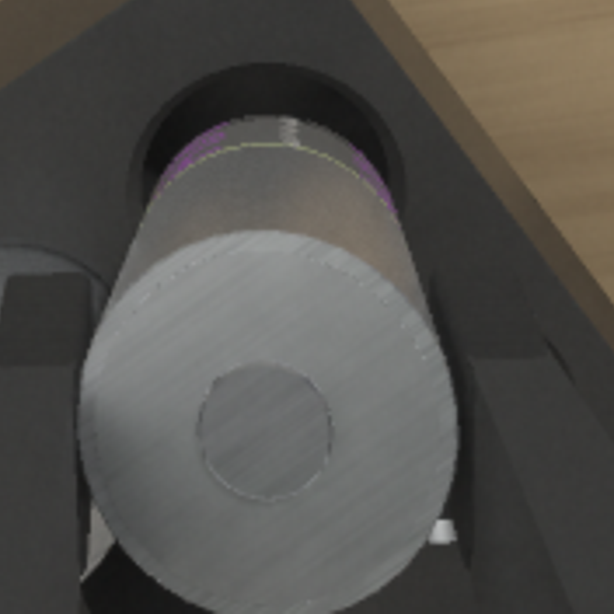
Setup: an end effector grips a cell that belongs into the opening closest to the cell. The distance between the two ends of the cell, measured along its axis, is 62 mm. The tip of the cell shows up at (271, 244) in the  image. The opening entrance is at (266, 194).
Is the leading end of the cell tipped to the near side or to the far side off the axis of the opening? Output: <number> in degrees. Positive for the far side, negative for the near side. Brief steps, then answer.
If it were straight, the cell would be seen about 30° from end-on
It's seen about 14° from end-on
Its rear end leans 30 - 14 = 16° to the near side, so its leading end points to the far side
Answer: 16
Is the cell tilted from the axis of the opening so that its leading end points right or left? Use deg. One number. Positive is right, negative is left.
2
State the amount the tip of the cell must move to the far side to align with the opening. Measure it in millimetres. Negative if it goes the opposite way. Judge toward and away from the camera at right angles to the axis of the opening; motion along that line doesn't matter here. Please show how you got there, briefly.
Leading end at (271, 244), opening at (266, 194)
Gap along the axis ≈ 14.2 mm
Pushed straight in, it lands at (264, 191)
Its miss has a component of 3.4 px to the near side
Scale that way ≈ 6.68 px/mm
Offset = 3.4 / 6.68 = 0.5 mm
Answer: 0.5
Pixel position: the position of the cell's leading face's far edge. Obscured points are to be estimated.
(287, 375)
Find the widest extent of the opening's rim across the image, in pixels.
251 px
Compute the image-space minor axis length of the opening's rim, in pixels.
230 px
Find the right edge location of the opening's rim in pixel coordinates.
(391, 178)
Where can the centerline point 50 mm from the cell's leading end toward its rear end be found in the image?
(266, 381)
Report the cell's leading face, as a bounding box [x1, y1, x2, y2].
[144, 114, 400, 375]
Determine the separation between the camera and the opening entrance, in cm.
20.7 cm
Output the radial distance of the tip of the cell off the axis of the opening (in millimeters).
0.6 mm
